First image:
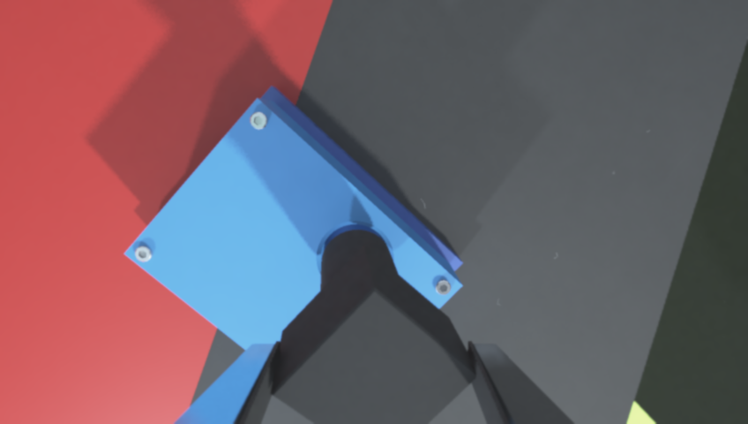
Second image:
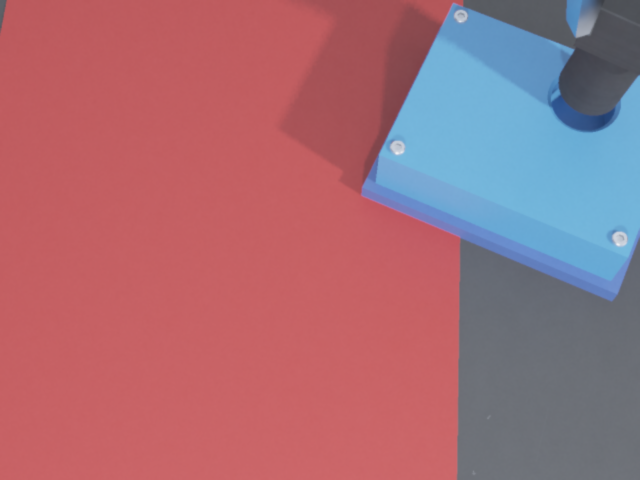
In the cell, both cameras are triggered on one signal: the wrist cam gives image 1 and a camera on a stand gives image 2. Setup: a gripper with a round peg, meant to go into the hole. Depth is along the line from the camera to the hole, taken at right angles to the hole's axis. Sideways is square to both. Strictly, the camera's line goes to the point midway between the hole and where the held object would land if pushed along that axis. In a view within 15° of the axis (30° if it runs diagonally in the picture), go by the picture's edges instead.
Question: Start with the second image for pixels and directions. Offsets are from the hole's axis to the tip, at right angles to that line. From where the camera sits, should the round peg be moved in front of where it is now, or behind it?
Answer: in front
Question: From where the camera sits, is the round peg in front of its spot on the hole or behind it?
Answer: behind
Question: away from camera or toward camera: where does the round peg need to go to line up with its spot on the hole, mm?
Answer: toward camera, 1 mm
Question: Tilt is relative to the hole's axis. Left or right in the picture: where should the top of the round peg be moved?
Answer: Left
